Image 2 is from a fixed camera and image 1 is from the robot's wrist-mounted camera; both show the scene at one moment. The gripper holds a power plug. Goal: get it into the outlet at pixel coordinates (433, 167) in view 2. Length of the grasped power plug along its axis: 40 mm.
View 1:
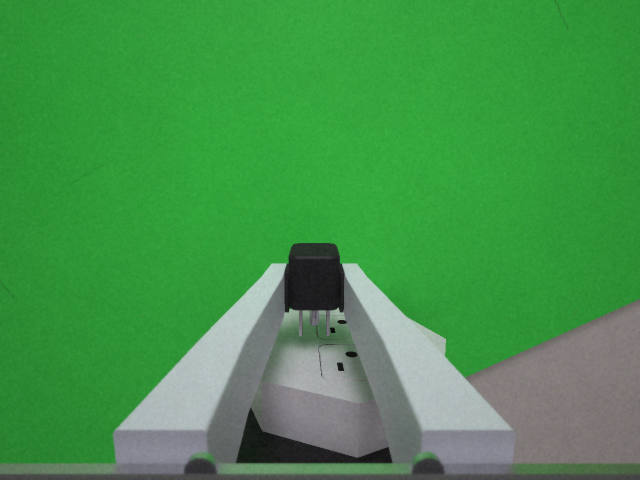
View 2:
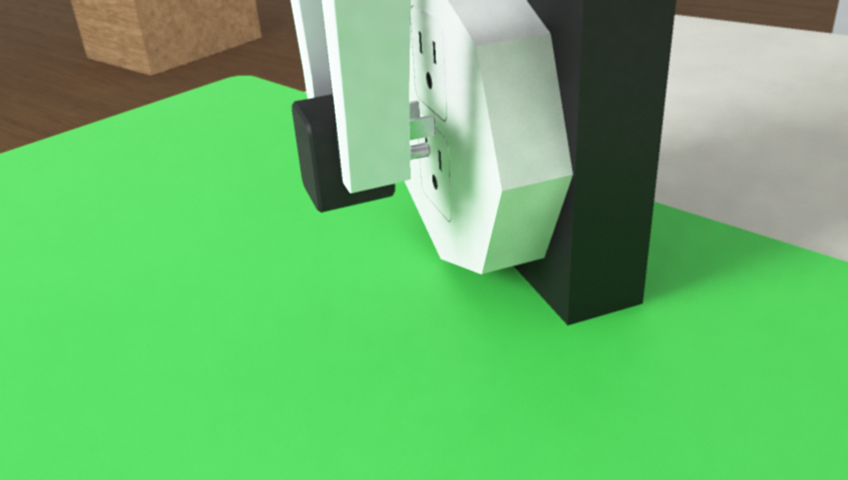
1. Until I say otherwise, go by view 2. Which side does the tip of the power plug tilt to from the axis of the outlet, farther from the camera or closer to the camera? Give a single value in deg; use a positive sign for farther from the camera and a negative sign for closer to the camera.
0.9

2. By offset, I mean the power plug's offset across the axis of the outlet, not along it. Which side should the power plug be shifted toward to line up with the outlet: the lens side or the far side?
the far side

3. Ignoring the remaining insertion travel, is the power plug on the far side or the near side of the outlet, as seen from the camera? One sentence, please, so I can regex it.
It is on the near side.

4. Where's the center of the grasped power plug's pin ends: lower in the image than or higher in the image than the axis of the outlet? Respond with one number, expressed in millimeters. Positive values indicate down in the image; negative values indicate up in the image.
-11.7
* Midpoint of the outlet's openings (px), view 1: [343, 326]
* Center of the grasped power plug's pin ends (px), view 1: [314, 329]
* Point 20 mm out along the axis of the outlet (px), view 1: [344, 291]
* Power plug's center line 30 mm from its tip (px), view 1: [314, 269]
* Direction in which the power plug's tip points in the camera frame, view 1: [0.00, 0.98, 0.18]
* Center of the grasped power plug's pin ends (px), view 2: [427, 132]
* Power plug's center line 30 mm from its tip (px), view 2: [336, 151]
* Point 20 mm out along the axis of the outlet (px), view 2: [379, 178]
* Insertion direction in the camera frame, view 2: [0.93, -0.23, 0.28]
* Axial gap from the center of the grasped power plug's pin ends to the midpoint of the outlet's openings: 7.7 mm
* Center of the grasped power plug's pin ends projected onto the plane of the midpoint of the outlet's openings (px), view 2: [449, 127]
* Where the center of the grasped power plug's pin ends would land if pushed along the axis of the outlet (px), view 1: [314, 344]
